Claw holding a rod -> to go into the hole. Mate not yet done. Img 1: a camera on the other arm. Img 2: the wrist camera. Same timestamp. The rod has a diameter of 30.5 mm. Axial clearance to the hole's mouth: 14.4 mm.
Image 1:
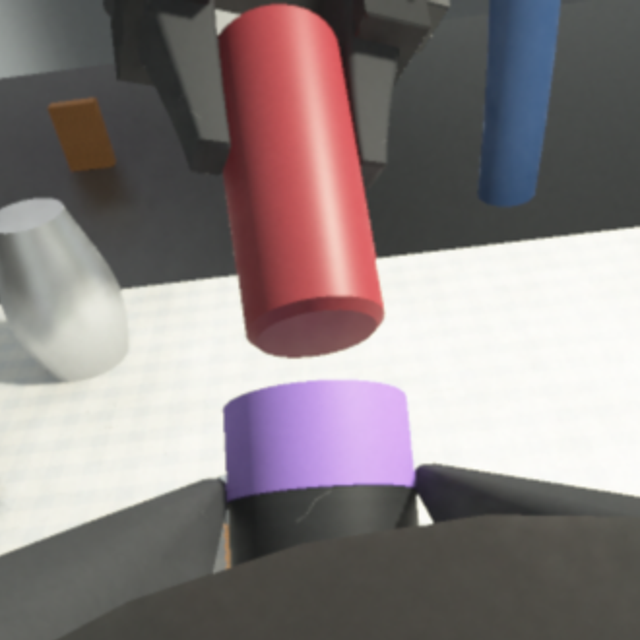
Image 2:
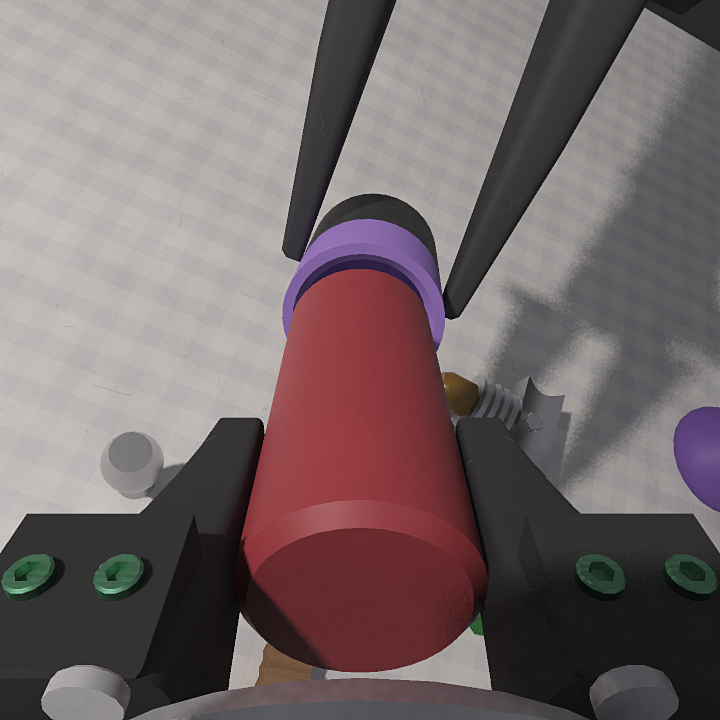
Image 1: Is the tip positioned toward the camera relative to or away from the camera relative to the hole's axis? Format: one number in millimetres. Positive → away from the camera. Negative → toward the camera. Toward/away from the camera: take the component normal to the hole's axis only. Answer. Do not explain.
-4.7
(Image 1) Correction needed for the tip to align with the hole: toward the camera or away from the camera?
Away
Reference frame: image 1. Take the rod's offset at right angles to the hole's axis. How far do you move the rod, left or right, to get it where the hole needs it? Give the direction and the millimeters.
1.6 mm left
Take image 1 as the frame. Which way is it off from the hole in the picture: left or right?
Right
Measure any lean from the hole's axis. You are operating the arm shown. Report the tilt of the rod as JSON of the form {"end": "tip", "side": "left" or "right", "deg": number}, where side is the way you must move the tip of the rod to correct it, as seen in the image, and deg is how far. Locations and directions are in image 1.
{"end": "tip", "side": "left", "deg": 4.5}
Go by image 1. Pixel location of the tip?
(317, 336)
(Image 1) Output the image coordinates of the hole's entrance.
(314, 407)
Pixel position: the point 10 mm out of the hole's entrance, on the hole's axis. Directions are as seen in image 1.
(311, 363)
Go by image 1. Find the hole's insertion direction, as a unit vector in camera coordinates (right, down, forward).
[0.07, 0.99, -0.15]
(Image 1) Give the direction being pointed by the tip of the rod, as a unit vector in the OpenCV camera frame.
[0.15, 0.98, -0.15]
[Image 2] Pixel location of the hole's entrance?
(362, 322)
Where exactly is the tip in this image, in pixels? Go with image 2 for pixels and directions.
(360, 330)
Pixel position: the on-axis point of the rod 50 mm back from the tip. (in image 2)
(360, 491)
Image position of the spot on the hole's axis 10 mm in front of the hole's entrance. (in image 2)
(359, 340)
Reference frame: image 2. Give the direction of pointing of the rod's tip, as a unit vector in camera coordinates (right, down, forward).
[0.00, -0.51, 0.86]
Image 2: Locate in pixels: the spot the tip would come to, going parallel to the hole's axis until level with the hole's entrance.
(364, 303)
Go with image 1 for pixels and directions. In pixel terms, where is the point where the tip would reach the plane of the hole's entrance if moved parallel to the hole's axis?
(322, 401)
